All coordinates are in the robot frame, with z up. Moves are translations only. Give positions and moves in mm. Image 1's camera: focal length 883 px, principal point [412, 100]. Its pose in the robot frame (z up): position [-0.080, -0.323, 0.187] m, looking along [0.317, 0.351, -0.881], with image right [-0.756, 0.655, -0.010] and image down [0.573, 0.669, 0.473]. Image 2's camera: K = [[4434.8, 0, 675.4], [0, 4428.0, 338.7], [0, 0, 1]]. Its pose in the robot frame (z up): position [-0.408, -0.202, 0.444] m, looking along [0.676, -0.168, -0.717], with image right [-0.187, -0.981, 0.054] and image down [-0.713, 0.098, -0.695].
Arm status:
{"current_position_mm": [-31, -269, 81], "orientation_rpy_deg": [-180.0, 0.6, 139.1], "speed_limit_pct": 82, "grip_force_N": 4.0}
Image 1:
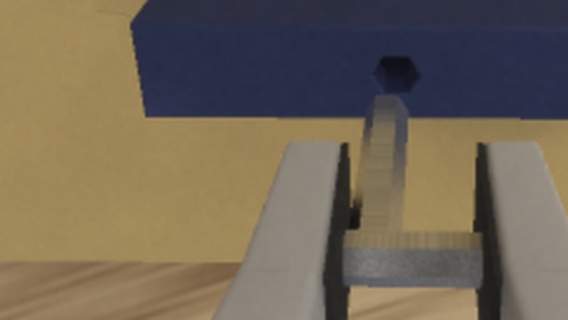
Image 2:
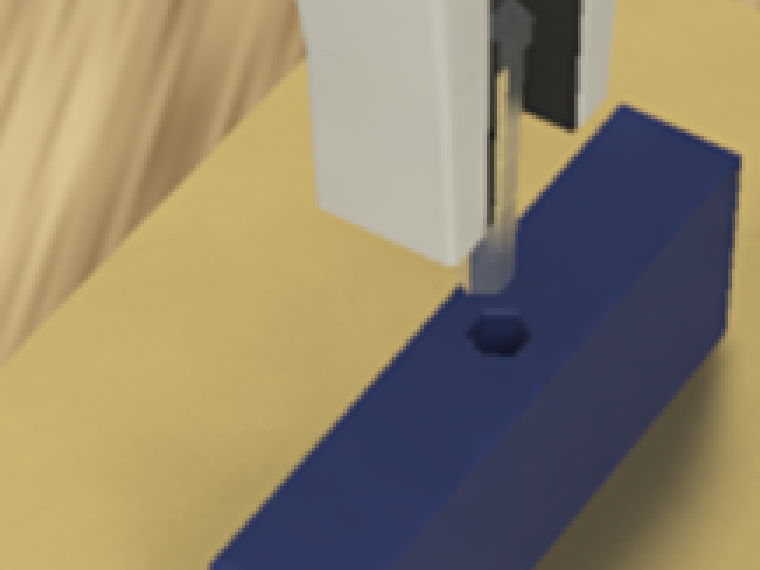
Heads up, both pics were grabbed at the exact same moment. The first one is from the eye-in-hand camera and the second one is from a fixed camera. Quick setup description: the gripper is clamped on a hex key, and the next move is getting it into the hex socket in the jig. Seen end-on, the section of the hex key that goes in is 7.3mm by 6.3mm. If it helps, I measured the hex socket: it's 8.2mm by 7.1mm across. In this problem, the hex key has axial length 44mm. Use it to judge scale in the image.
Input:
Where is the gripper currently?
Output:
[-31, -269, 81]

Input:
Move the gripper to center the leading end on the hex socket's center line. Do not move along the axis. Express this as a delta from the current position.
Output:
[-3, -2, 0]
